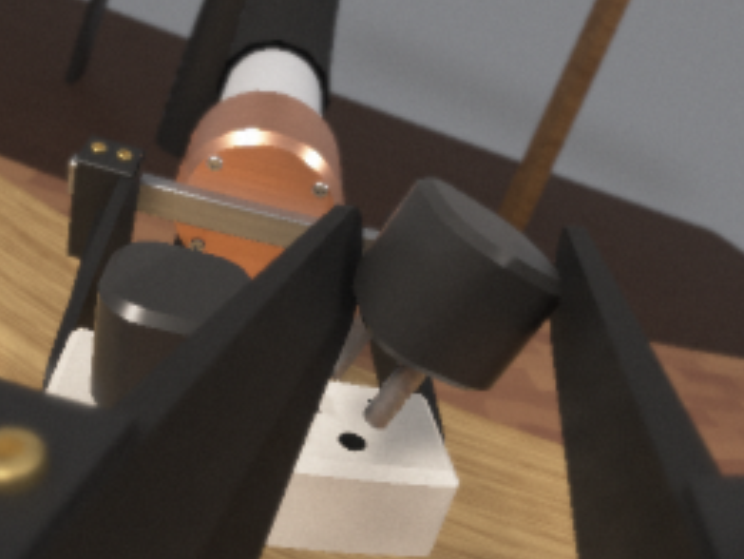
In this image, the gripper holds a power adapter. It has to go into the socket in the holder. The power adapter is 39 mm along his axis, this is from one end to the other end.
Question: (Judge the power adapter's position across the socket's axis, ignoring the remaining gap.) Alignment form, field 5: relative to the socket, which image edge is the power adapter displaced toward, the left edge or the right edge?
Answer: Right edge

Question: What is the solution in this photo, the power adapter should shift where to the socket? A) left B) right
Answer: A

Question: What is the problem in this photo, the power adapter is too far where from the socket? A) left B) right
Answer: B

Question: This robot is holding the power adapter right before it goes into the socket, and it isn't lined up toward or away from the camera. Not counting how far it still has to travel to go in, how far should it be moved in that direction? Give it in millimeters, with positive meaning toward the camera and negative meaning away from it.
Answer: -5.9 mm

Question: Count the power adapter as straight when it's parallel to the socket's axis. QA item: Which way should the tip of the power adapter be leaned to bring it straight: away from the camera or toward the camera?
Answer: The tip should be leaned 5° away from the camera.

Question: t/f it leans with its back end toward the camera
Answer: false

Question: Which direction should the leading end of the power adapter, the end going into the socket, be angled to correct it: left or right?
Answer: right

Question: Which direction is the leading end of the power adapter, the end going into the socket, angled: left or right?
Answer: left

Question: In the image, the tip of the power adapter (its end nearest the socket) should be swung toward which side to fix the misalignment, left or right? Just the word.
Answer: right
